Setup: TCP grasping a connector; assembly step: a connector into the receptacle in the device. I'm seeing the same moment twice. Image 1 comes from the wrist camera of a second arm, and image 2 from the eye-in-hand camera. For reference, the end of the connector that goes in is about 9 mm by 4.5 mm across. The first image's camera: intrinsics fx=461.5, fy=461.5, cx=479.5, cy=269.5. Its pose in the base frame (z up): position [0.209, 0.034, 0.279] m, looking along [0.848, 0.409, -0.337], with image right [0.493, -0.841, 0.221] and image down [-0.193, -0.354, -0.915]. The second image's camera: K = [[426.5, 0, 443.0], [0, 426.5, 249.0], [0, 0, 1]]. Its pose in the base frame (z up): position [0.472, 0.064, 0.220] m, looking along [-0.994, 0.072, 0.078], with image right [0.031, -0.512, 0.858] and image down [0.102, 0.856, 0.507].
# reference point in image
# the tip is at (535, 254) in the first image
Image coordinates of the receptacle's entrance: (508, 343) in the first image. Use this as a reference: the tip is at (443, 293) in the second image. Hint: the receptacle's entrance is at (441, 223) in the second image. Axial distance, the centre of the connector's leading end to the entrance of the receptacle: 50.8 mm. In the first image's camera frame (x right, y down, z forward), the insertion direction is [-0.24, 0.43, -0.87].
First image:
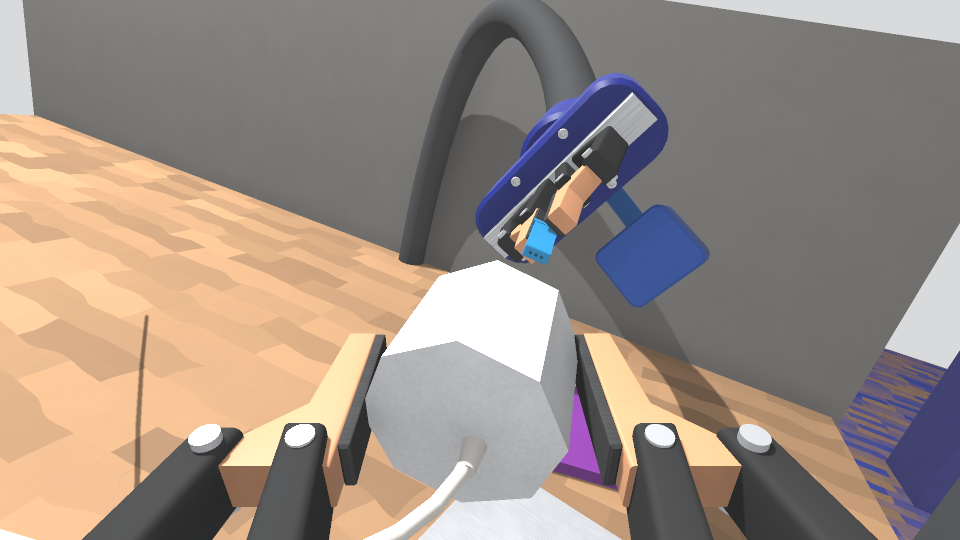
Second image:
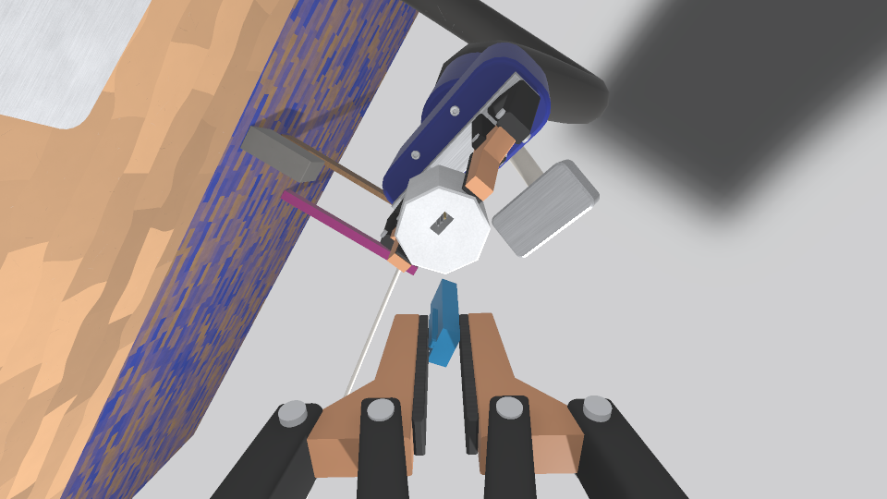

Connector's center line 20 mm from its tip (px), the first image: (543, 233)
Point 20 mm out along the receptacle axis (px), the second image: (442, 245)
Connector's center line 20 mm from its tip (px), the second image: (444, 335)
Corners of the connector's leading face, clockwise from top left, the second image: (442, 278), (456, 283), (445, 307), (430, 303)
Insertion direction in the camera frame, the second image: [-0.01, -0.43, 0.90]
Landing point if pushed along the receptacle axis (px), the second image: (442, 225)
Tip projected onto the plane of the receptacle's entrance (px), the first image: (506, 340)
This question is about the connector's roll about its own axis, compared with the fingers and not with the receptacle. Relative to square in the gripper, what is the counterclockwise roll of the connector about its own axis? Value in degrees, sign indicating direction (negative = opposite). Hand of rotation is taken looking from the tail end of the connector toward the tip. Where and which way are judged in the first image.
-22
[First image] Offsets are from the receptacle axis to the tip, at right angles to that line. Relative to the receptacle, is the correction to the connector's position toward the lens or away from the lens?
Away from the lens
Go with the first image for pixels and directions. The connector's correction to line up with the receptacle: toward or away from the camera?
Away
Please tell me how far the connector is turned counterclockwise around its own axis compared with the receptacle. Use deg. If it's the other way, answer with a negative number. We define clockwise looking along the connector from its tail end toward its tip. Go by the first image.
19
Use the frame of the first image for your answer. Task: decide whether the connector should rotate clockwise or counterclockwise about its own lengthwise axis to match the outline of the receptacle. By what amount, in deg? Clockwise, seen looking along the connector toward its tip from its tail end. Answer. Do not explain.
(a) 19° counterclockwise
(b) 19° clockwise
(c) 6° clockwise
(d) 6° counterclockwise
b
